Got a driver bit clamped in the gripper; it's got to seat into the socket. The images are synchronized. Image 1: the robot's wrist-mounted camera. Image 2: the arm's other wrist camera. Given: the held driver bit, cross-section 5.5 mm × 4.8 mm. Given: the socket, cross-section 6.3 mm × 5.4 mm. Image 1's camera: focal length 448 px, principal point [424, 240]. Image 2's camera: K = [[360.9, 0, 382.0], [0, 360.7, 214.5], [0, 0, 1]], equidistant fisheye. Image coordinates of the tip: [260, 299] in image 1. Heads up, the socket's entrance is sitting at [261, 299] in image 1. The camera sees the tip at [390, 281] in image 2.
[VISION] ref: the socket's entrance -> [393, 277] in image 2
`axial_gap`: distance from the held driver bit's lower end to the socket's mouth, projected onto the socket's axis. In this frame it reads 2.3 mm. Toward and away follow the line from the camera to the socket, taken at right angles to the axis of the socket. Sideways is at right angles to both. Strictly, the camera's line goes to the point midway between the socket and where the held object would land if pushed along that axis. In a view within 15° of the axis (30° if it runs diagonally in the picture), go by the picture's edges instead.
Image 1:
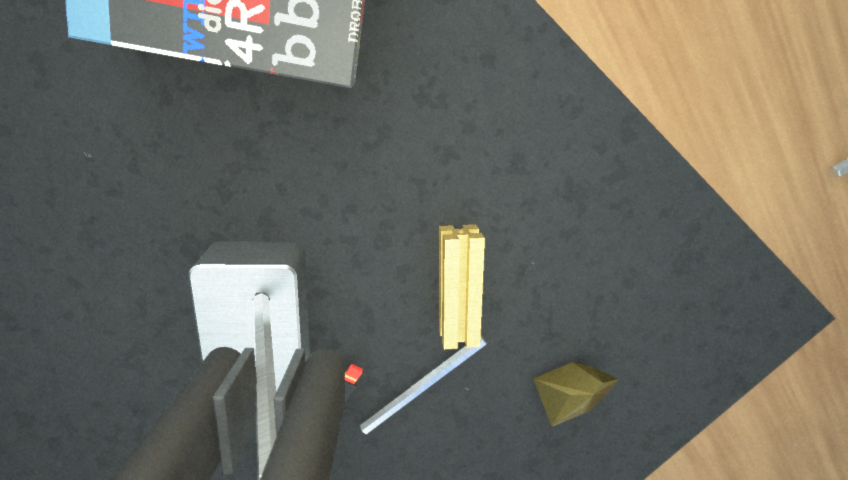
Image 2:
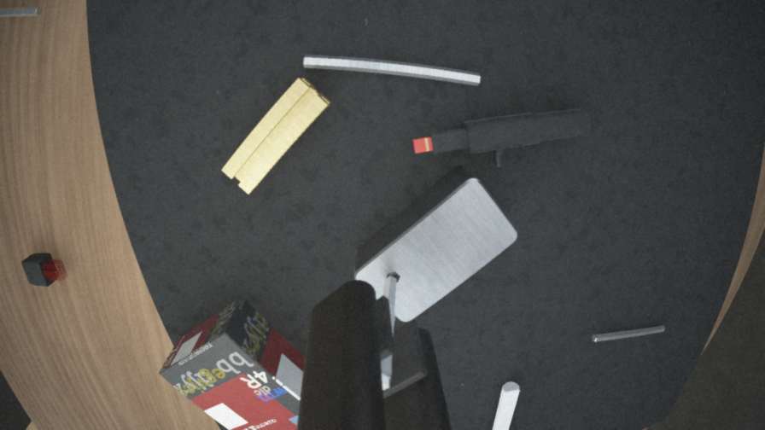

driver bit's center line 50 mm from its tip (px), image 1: [266, 405]
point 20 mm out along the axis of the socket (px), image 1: [247, 330]
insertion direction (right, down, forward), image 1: [-0.11, -0.37, 0.92]
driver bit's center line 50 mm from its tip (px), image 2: [384, 339]
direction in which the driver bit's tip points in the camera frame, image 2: [0.06, -0.15, 0.99]
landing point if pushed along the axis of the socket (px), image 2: [390, 278]
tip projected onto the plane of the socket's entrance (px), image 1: [262, 296]

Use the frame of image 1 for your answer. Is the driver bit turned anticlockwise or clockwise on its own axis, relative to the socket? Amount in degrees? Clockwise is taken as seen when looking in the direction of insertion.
anticlockwise, 19.2°

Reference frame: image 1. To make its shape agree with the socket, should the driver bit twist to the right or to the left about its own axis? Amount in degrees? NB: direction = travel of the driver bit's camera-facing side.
right, 19.2°

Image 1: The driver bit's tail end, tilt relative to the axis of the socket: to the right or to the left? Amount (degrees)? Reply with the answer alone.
right, 13.9°

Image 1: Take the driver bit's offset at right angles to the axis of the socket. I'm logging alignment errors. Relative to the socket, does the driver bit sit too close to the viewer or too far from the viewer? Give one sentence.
It sits too close to the viewer.

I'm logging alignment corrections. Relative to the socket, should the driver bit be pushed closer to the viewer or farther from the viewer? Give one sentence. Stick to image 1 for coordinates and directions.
It should be pushed farther from the viewer.

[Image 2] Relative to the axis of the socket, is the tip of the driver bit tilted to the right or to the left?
right

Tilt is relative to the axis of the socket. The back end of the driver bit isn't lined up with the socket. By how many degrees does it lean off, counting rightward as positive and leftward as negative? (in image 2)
-4.2°
